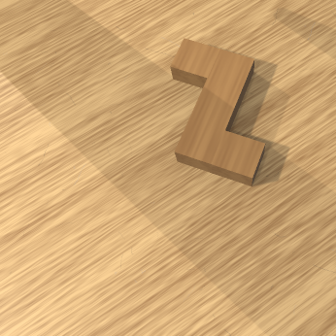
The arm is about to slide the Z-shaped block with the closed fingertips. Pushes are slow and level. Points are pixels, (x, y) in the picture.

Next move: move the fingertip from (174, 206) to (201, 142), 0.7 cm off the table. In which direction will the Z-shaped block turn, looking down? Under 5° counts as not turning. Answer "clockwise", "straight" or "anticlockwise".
straight
